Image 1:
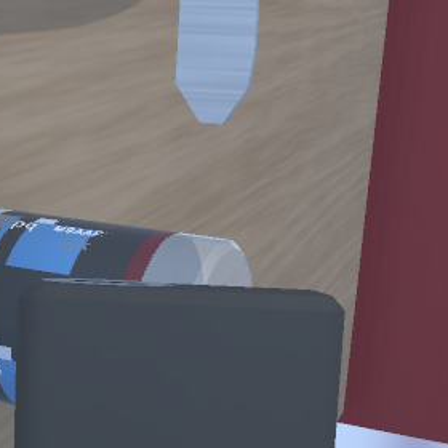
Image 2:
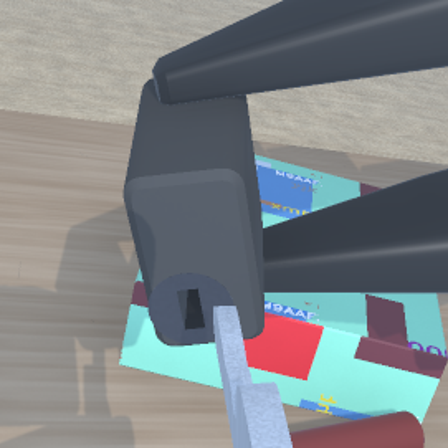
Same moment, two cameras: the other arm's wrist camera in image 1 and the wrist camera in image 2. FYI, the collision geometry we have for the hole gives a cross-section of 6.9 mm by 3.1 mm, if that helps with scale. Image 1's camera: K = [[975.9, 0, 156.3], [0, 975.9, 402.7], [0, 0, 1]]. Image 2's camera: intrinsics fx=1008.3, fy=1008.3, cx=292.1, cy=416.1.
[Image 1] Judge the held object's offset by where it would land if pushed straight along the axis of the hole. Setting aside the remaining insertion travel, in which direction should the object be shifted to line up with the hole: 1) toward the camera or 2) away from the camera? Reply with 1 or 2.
2
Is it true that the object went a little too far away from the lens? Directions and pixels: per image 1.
No
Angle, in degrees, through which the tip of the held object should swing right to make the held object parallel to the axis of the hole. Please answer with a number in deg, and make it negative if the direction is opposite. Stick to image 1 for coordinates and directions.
1
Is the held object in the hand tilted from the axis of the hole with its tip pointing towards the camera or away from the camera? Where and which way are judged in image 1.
away
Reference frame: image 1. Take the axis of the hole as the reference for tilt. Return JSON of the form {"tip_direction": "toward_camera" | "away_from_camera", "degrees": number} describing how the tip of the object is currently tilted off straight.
{"tip_direction": "away_from_camera", "degrees": 7}
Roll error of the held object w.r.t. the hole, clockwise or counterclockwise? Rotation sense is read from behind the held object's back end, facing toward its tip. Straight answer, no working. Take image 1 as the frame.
clockwise
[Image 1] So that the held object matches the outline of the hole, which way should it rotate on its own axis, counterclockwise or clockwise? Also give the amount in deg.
counterclockwise, 8°
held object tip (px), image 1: [212, 123]
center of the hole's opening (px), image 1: [108, 282]
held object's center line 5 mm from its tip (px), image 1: [217, 60]
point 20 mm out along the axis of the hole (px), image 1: [116, 57]
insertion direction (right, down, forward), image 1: [-0.04, 0.99, 0.16]
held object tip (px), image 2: [223, 312]
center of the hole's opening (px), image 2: [191, 309]
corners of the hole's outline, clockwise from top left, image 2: [176, 290], [197, 288], [205, 327], [184, 329]
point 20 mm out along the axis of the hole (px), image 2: [184, 400]
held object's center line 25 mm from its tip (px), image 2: [248, 441]
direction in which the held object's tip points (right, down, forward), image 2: [-0.16, -0.64, 0.76]
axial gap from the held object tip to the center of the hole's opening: 13.9 mm
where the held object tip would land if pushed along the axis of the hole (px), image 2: [224, 252]
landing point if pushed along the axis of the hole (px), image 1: [204, 289]
